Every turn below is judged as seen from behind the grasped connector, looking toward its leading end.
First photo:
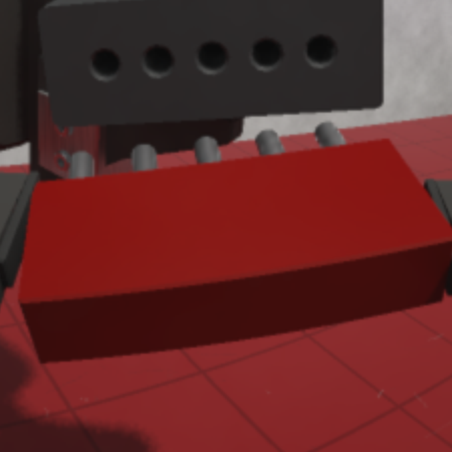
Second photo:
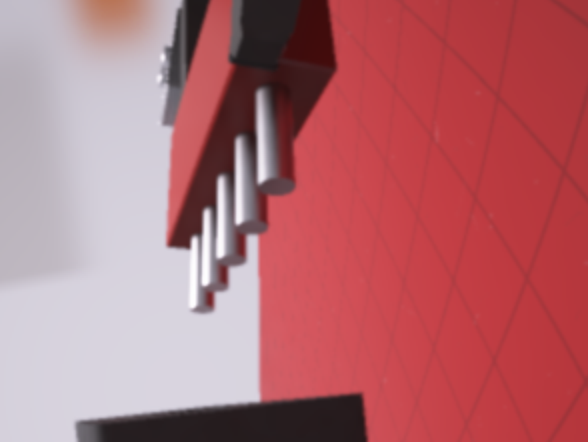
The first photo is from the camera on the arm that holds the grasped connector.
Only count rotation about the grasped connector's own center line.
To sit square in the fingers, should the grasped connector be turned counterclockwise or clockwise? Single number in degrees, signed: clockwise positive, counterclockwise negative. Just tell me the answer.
3
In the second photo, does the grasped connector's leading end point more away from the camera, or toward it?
Toward
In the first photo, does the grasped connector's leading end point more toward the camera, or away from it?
Away
